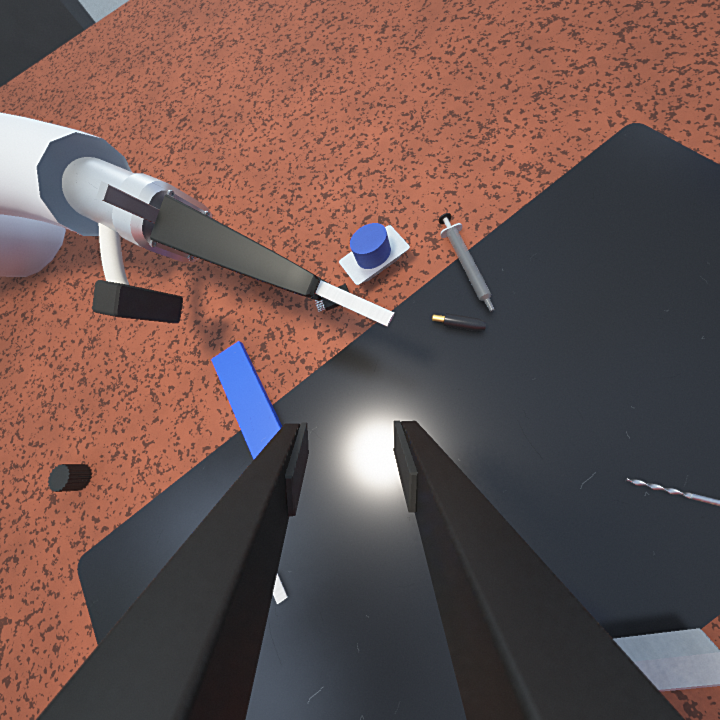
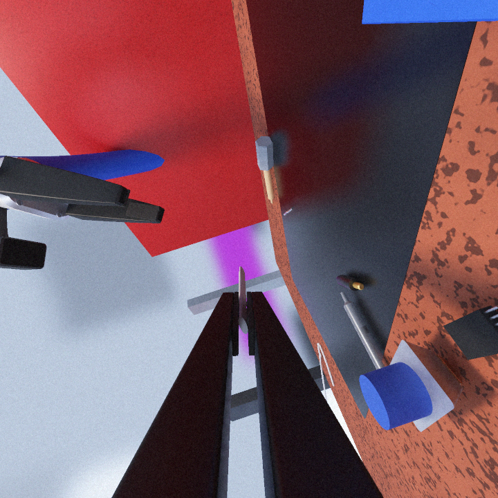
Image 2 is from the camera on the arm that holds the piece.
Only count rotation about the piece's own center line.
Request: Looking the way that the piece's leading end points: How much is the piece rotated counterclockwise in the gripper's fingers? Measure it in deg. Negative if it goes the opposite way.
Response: 17
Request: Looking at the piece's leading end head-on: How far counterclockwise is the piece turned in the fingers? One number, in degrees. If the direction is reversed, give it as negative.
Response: -17
